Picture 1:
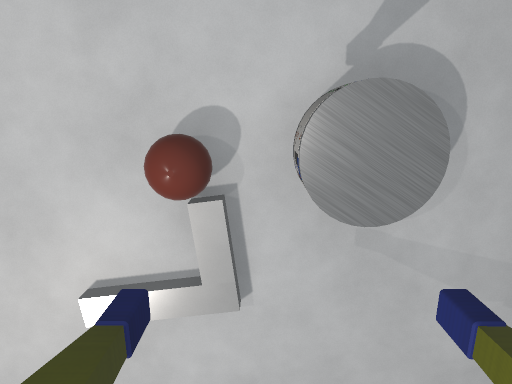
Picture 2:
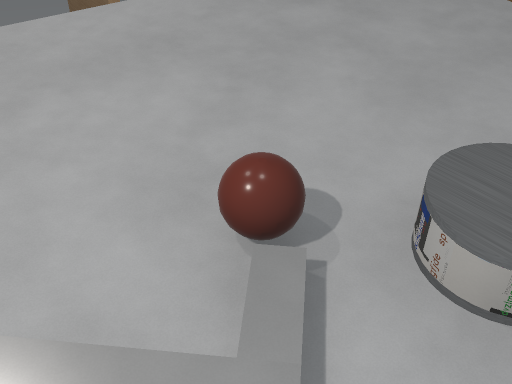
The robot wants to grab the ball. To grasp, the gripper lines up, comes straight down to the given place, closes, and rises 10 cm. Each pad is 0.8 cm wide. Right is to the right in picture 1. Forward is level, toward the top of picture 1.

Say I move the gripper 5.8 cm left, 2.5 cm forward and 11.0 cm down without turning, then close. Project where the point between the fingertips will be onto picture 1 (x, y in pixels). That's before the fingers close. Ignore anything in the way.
[178, 161]

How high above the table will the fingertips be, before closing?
2.4 cm

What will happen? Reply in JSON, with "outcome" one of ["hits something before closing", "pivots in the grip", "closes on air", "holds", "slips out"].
{"outcome": "holds"}
